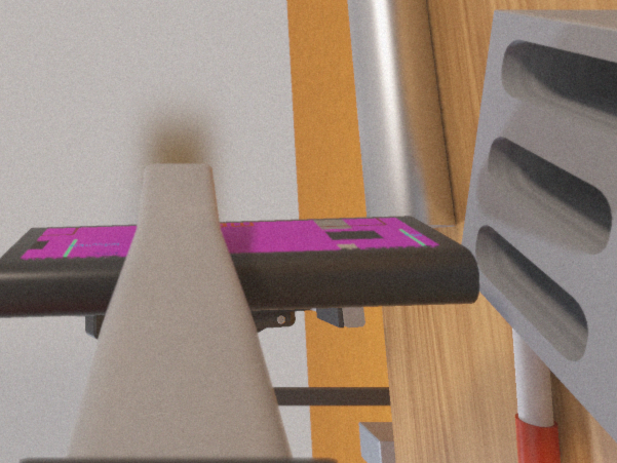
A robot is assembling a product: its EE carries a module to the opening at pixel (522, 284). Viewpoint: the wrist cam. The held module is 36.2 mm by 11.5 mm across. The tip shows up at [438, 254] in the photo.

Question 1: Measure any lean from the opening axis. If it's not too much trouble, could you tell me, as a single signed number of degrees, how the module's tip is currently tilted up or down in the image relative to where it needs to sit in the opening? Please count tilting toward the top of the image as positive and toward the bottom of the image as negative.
+2°

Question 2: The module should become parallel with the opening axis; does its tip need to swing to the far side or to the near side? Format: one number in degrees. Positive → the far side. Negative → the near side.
1

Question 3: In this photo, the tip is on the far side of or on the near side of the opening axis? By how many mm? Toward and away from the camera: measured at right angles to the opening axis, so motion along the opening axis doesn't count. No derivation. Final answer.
11.6 mm to the far side

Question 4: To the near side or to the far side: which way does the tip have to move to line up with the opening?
Near side

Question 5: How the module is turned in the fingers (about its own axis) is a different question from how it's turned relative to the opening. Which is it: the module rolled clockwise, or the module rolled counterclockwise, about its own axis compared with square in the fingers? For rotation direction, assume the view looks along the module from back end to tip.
Counterclockwise

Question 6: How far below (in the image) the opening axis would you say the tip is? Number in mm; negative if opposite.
-6.3

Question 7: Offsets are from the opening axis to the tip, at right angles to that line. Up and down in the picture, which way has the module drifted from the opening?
Up

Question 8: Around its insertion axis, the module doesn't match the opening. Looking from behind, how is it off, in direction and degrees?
Counter-clockwise by 13°

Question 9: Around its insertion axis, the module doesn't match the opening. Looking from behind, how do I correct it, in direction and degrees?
Clockwise by 13°
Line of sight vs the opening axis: 59 degrees
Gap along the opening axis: 11.6 mm
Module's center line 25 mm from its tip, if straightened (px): [330, 254]
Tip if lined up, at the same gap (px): [467, 284]
